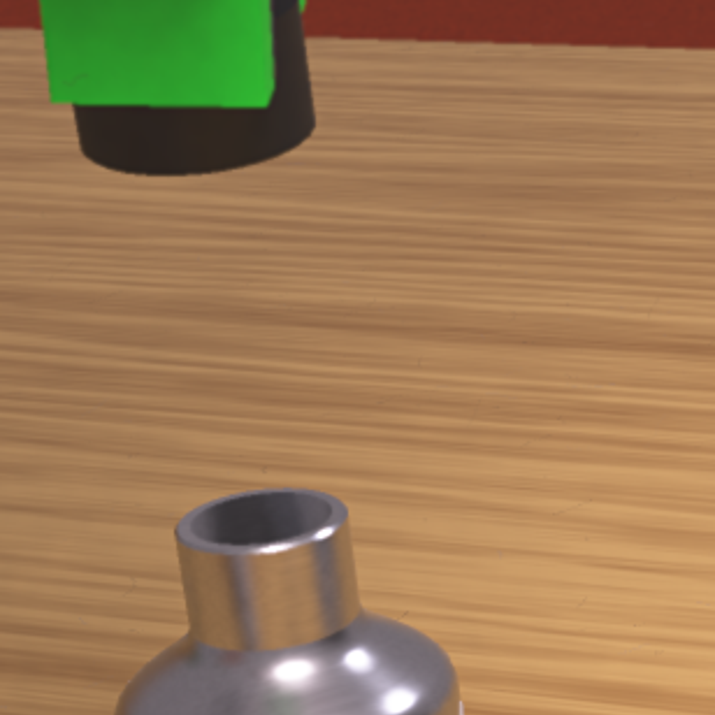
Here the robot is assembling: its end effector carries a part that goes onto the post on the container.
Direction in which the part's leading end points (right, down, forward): [0.02, 0.87, 0.50]
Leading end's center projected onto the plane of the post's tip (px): [254, 514]
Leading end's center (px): [199, 136]

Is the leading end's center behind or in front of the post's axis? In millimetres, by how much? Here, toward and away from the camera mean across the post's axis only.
Behind, 1.2 mm

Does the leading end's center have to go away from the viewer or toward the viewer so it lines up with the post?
Toward
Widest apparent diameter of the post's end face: 175 px
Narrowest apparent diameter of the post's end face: 61 px
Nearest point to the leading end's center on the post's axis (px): [205, 138]

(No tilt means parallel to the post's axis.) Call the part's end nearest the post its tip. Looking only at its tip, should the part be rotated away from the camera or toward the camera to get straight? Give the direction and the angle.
Toward the camera, 6.1°

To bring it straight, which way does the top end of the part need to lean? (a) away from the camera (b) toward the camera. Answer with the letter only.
a

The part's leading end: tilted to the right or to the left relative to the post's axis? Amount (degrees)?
Right, 0.6 degrees
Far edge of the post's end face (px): [256, 488]
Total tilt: 6.1 degrees
